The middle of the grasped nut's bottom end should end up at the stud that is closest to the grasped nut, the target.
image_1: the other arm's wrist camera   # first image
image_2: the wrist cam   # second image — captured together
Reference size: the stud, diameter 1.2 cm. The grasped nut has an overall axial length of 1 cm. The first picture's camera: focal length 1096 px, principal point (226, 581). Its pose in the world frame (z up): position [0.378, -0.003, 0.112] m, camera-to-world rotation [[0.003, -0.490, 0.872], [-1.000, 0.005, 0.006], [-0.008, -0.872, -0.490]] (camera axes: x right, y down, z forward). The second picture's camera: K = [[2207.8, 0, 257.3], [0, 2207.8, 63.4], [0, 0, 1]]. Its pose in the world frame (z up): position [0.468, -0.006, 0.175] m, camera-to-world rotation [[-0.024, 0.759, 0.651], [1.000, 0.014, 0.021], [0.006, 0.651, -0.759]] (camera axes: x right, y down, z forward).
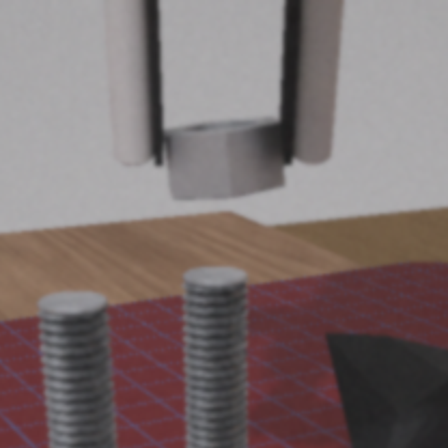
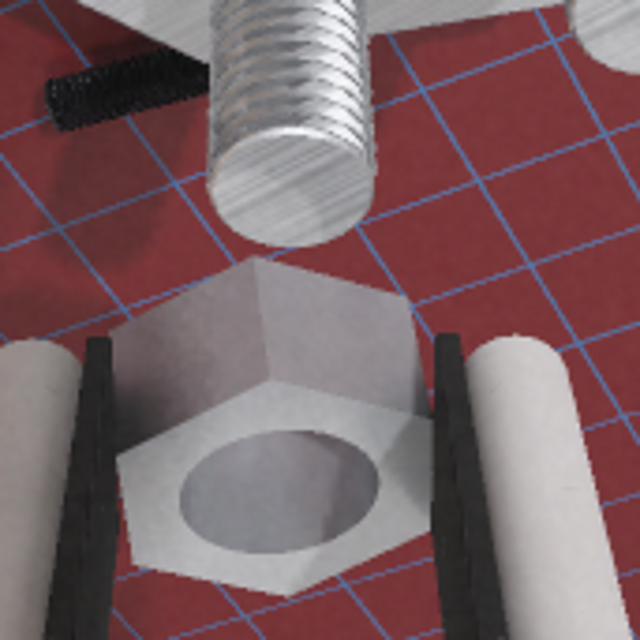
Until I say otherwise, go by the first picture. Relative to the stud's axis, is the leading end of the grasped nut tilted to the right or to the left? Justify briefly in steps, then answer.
Leading end at (226, 189)
10 mm back along its center line: (220, 127)
If it were straight, that would be at (226, 126)
The difference has a component of 5.7 px to the left
At about 5.94 px/mm, that's 5.7 / 5.94 = 1.0 mm
Its back end leans asin(1.0 / 10) = 6° that way, so its leading end points to the right
Answer: Right
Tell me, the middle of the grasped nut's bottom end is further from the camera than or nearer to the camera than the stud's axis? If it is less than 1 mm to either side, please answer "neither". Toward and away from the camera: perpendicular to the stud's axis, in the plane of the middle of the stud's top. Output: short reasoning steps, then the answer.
The first picture: leading end at (226, 189), stud at (215, 273)
The second picture: leading end at (262, 367), stud at (292, 192)
Let g be the gap along the axis, d the offset away from the first picture's camera, and s the offset to the right in the first picture
s ≈ 2.1 mm
In the first picture it looks 14.1 mm out along the axis: 0.97 g + 0.24 d = 14.1
In the second picture it looks 11.4 mm out along the axis: 0.69 g + 0.72 d - 0.03 s = 11.4
Solving: g = 13.9 mm, d = 2.6 mm
Answer: Further
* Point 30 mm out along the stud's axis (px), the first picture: (212, 88)
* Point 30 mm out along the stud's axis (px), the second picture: (301, 545)
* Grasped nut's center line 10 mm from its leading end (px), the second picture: (279, 491)
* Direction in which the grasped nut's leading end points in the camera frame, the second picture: [-0.10, -0.67, 0.74]
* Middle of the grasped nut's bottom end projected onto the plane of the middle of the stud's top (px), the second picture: (260, 217)
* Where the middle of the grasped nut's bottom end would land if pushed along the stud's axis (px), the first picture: (227, 270)
